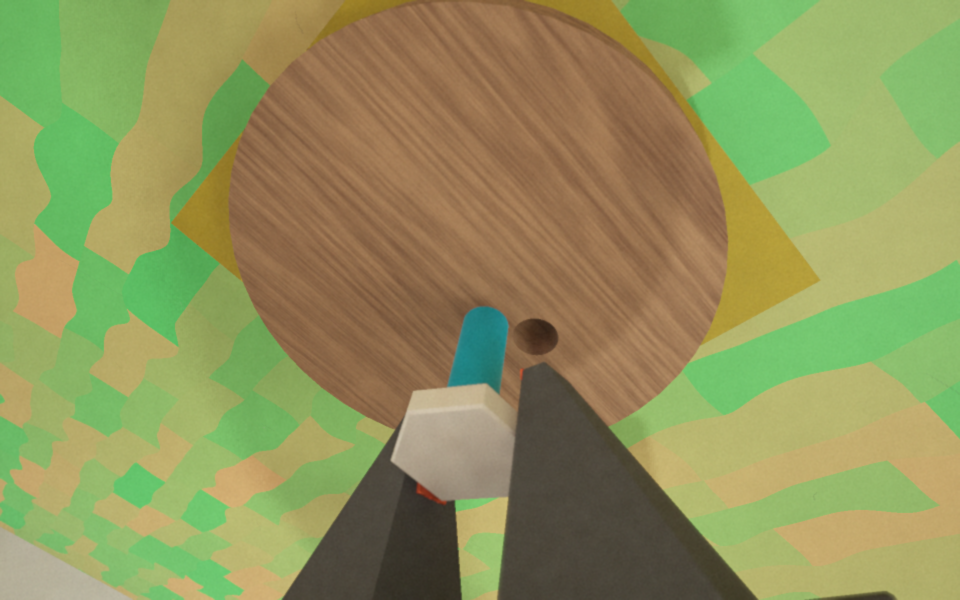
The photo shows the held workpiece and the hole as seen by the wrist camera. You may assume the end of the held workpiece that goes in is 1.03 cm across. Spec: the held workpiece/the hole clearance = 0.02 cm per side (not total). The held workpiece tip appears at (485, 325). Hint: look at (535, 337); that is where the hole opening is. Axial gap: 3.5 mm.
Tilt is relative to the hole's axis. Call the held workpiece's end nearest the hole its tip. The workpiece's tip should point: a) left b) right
b
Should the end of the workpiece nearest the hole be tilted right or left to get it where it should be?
right
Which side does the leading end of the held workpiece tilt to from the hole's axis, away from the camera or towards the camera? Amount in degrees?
away, 1 degree
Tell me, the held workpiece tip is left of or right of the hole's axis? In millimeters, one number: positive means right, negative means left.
-11.7
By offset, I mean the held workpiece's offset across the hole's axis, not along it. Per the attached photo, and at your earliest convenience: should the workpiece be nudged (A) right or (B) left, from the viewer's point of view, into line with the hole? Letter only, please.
A
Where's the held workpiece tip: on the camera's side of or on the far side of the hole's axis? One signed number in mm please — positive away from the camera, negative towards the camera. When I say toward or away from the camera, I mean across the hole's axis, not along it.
-3.4
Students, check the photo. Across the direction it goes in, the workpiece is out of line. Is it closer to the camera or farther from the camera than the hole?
Closer
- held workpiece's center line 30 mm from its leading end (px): (467, 419)
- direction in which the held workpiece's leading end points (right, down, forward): [0.12, -0.53, 0.84]
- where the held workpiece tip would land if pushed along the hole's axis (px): (487, 316)
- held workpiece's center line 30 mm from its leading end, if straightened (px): (462, 420)
